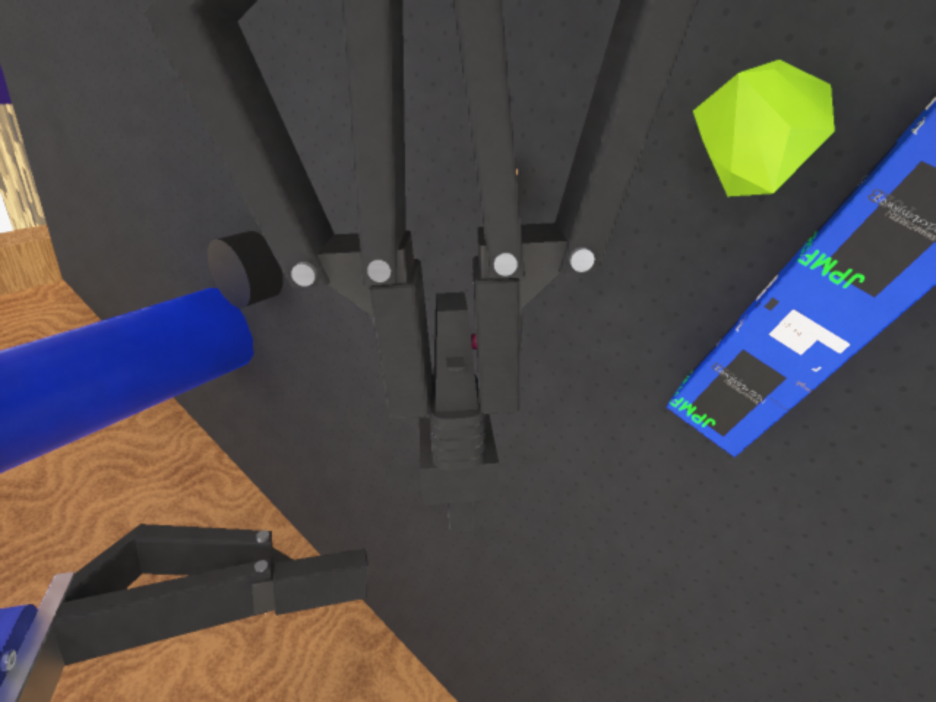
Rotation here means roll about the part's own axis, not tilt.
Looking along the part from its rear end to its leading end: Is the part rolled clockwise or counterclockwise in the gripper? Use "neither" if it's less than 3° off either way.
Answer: counterclockwise
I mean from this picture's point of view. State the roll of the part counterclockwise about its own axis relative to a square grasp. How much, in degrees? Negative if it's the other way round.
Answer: 5
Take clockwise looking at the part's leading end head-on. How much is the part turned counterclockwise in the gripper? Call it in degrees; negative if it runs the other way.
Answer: -5
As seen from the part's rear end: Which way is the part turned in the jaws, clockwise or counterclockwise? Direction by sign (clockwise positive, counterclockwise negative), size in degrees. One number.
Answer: -5
